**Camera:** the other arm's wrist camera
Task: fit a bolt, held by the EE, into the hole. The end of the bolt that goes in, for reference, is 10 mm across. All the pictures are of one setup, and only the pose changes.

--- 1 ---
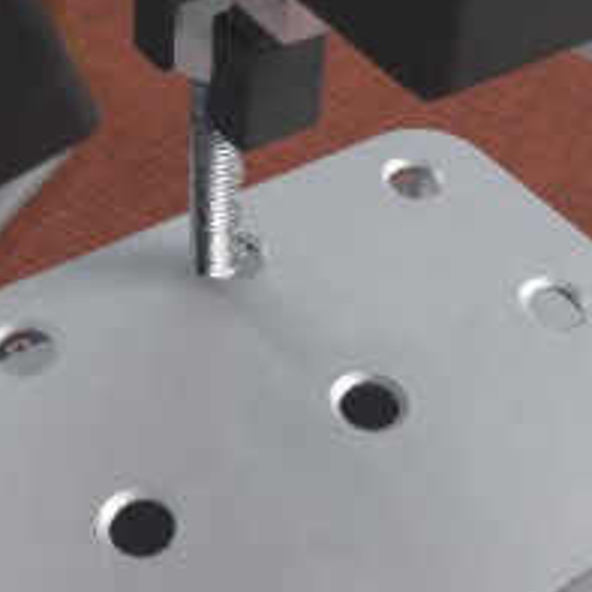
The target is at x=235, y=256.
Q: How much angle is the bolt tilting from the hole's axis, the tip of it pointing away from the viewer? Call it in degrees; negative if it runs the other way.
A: 0
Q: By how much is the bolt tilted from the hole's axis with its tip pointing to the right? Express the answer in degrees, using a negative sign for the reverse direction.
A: 0
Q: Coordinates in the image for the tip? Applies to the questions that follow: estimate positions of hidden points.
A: x=212, y=263

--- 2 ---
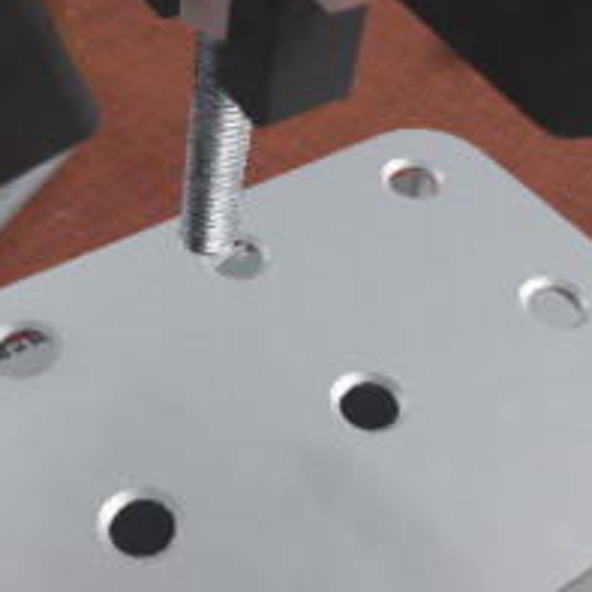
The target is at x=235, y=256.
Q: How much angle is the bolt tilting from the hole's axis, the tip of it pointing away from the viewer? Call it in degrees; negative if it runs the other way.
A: 5
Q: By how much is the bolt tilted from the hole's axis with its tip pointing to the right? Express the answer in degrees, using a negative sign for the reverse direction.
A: -3
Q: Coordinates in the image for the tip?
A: x=207, y=236

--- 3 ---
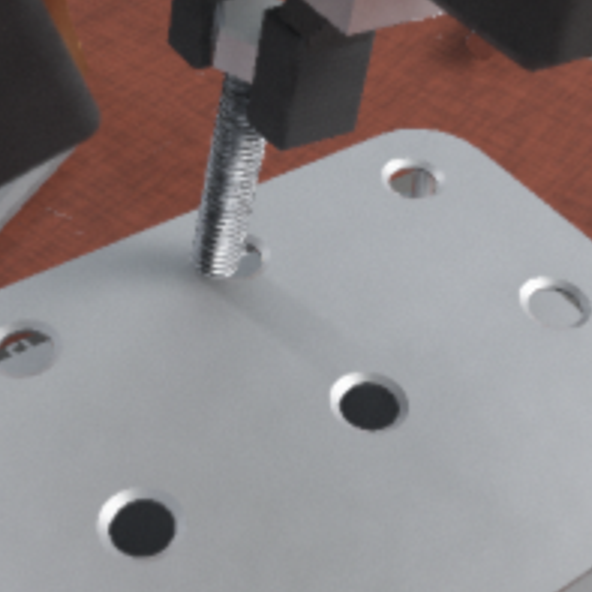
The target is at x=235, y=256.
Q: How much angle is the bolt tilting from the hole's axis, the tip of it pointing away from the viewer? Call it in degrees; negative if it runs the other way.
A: 0
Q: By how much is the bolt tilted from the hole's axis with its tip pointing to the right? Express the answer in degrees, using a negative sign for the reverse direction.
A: -7
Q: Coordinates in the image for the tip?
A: x=214, y=261

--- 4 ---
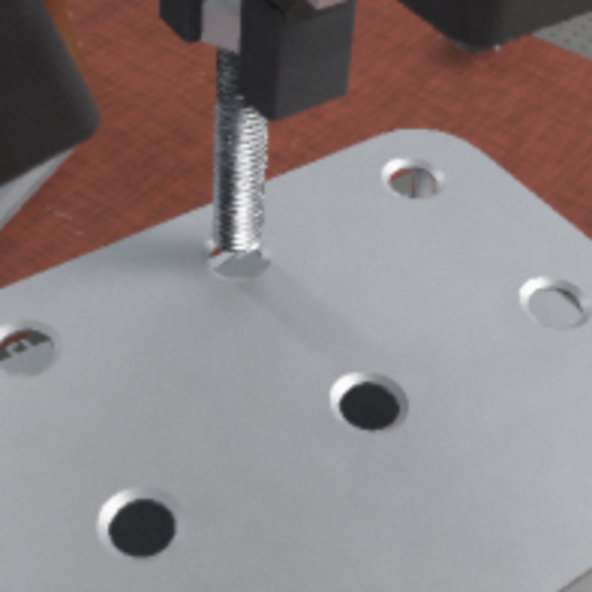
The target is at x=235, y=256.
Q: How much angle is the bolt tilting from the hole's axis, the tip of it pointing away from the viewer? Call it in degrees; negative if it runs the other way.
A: 0
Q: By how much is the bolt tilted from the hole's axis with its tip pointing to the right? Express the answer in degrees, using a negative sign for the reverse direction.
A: 0
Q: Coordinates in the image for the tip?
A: x=236, y=237

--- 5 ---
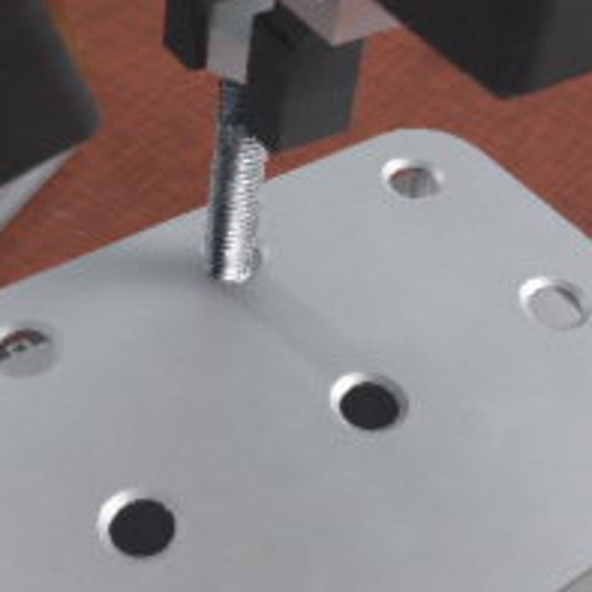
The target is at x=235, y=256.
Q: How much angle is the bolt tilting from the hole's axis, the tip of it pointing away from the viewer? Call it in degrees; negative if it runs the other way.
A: -1
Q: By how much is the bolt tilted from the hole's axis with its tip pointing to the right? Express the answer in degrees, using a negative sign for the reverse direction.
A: -3
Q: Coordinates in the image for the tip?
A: x=226, y=267

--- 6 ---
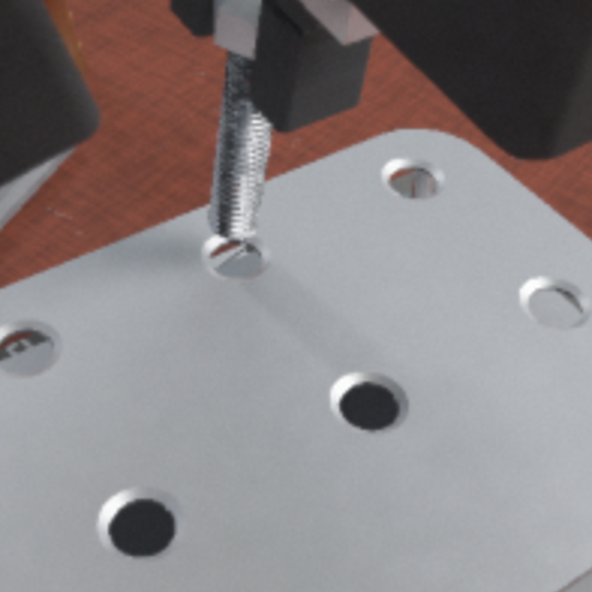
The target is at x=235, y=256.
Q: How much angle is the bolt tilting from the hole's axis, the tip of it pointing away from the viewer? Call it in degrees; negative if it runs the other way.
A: 6
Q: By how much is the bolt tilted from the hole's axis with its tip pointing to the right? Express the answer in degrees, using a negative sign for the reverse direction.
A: -4
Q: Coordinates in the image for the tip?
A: x=232, y=222

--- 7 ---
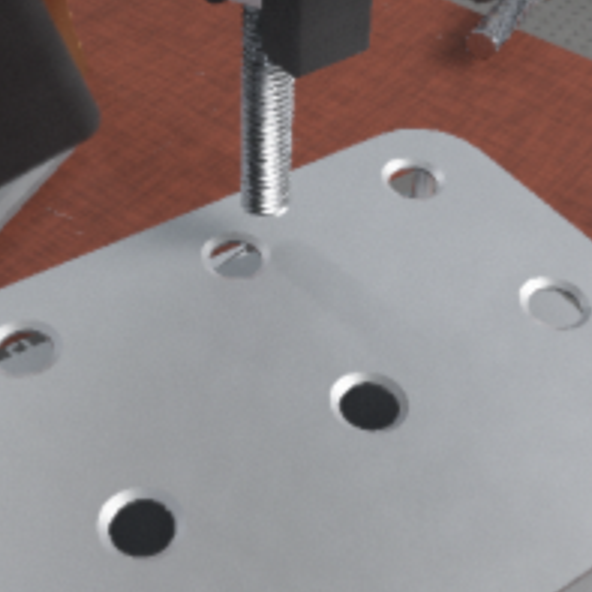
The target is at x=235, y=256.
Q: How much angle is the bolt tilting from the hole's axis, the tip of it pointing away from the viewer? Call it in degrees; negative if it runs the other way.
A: -2
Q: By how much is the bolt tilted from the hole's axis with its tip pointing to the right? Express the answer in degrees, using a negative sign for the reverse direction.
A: 2
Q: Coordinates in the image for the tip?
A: x=265, y=203

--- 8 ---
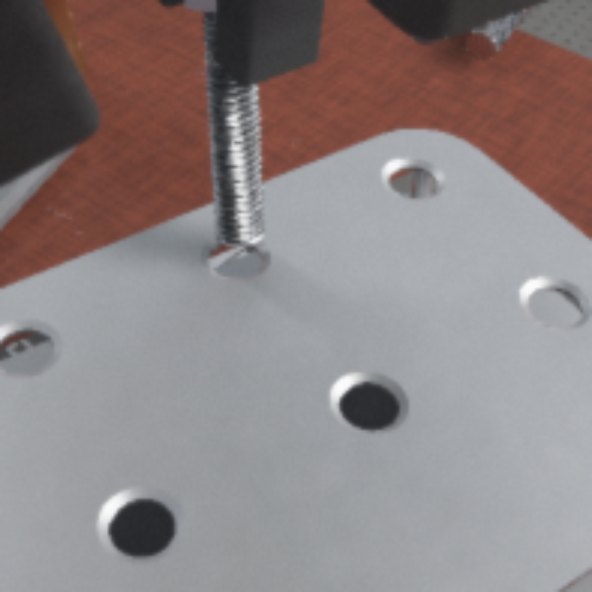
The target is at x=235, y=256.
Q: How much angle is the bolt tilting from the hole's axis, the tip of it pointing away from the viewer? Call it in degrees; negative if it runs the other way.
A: -12
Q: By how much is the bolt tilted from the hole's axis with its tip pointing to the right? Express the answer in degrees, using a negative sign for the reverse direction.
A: 5
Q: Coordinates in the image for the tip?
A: x=239, y=234
